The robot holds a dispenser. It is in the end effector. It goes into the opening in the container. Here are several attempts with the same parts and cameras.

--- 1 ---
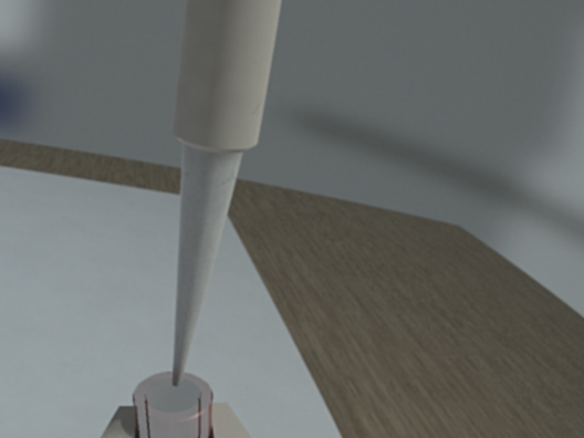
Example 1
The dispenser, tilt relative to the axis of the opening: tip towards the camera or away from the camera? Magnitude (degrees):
Away, 10°
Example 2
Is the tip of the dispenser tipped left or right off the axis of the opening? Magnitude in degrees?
Left, 7°
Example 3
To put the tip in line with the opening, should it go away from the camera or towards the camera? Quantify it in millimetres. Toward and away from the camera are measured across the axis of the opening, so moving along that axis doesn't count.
Towards, 2.8 mm

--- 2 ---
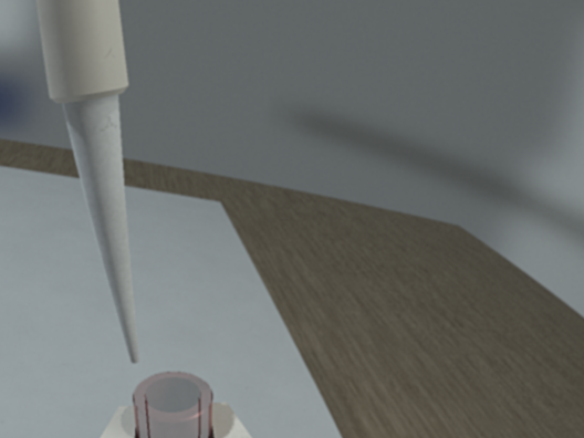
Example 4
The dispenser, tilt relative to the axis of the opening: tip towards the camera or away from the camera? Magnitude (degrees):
Away, 2°
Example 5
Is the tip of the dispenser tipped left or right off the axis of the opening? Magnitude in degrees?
Right, 5°
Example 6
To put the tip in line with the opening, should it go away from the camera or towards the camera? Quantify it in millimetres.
Towards, 3.8 mm

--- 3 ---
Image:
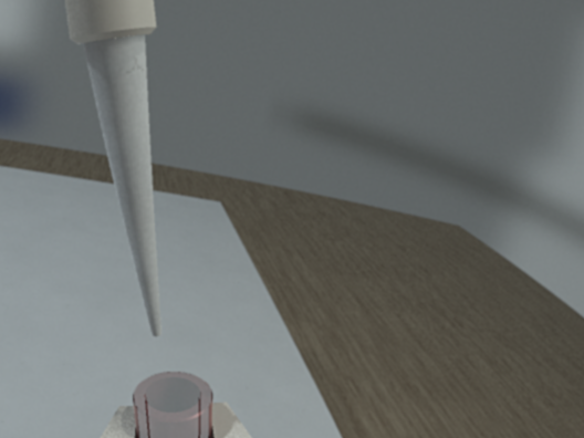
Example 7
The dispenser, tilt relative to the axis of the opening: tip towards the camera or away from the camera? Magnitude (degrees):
Away, 4°
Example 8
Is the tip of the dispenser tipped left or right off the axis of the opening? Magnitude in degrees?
Right, 5°
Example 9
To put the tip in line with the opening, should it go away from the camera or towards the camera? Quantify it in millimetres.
Away, 0.7 mm

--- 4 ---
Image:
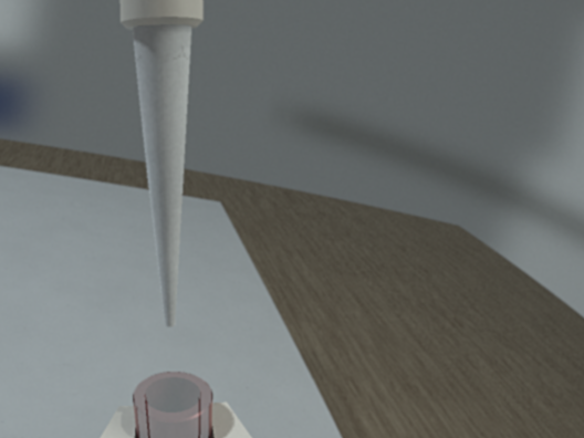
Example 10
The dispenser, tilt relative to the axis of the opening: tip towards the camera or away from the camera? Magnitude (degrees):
0°
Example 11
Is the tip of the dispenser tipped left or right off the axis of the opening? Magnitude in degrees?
0°
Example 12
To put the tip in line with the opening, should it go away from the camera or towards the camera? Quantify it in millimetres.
0.0 mm

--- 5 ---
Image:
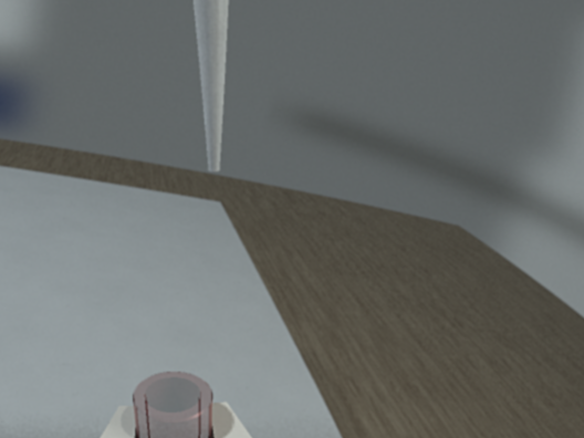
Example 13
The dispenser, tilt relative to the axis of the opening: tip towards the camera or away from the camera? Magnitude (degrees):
Towards, 9°
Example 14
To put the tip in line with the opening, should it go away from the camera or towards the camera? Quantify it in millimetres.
Towards, 6.3 mm

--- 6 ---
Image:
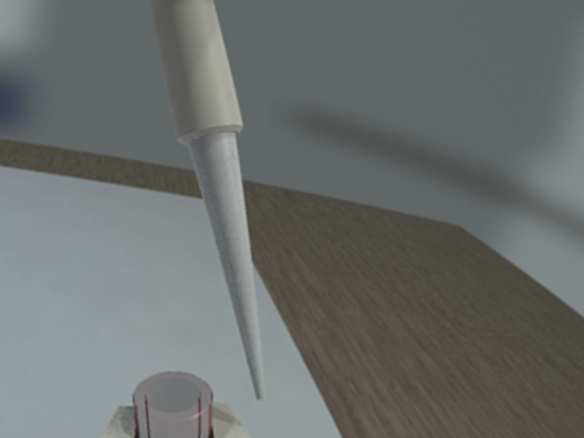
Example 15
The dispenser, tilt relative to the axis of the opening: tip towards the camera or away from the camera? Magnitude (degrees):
Towards, 18°
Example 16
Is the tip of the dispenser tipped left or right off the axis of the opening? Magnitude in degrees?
Right, 12°
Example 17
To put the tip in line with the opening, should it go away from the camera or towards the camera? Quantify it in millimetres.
Away, 1.3 mm

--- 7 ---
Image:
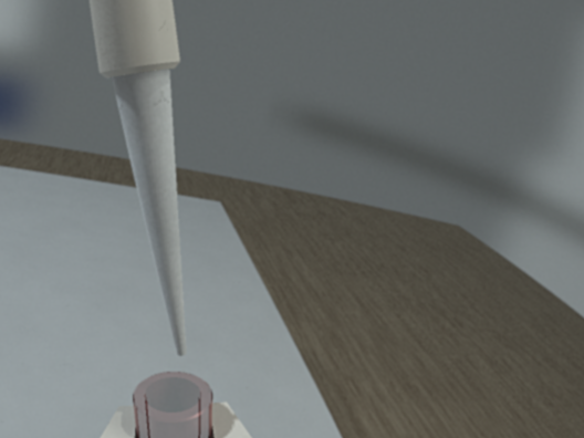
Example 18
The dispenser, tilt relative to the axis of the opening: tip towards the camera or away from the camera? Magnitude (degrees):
0°
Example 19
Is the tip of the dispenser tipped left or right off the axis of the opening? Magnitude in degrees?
Right, 6°
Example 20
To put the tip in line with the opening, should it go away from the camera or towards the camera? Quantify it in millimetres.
Towards, 0.4 mm

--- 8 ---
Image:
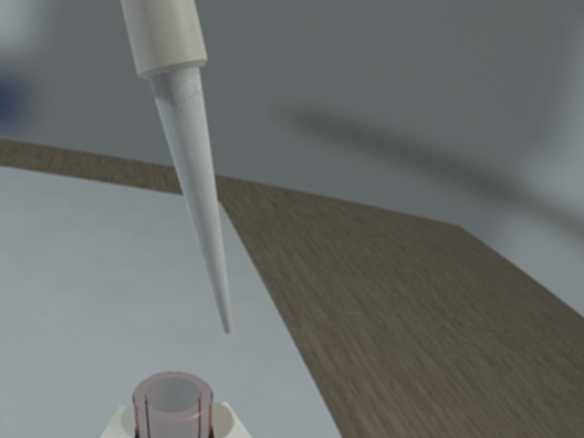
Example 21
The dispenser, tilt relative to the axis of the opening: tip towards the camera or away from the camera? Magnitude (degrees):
Towards, 4°
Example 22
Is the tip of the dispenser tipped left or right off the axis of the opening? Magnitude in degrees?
Right, 11°
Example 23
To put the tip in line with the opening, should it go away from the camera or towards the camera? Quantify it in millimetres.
Towards, 7.5 mm
